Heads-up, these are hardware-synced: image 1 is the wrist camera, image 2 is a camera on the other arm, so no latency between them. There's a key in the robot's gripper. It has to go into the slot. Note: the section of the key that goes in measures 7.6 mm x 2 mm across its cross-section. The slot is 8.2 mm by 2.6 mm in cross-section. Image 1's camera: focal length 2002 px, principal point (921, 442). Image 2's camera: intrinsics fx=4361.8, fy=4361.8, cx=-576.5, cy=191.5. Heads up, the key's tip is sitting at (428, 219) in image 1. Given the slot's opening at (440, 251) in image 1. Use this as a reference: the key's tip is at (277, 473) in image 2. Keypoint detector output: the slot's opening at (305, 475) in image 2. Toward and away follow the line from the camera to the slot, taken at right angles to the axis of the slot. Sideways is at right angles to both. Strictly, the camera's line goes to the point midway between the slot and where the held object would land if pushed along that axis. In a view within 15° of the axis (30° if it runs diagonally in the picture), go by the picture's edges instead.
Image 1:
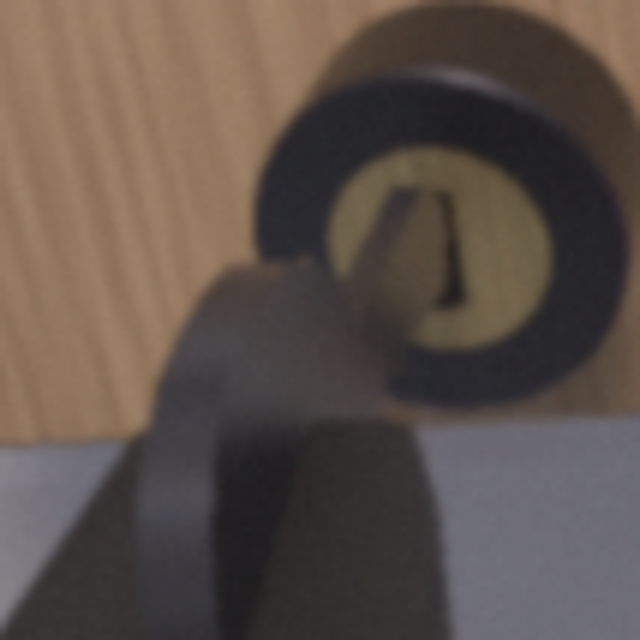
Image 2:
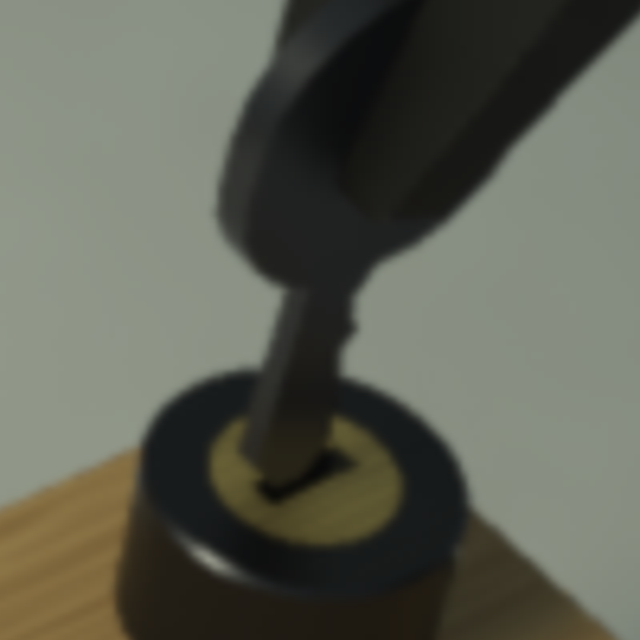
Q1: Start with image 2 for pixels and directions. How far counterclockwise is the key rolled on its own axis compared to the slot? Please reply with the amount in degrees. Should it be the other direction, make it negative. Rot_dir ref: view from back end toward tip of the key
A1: -1

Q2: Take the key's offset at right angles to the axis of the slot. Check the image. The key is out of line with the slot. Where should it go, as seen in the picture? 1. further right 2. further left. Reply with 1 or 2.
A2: 1

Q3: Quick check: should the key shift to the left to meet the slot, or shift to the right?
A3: It should shift to the right.

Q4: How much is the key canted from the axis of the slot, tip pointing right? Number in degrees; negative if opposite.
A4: -3

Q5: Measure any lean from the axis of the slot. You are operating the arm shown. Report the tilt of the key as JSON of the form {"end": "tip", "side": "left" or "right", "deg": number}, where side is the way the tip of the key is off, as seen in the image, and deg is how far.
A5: {"end": "tip", "side": "left", "deg": 3}

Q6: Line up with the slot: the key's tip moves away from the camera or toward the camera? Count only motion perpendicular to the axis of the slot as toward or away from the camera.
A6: away

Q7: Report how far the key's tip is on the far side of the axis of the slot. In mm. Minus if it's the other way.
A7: -2
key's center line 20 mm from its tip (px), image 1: (350, 392)
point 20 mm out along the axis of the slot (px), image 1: (371, 407)
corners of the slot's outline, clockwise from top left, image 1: (407, 191), (450, 189), (471, 308), (430, 310)
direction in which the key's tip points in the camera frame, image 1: [0.00, -0.55, 0.83]
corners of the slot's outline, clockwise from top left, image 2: (249, 484), (336, 444), (360, 466), (273, 507)
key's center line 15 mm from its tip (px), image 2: (324, 319)
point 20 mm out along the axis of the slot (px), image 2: (352, 270)
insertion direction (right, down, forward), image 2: [-0.03, 0.75, 0.66]
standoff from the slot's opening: 2 mm
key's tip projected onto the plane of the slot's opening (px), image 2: (273, 489)
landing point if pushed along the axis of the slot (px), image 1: (433, 208)
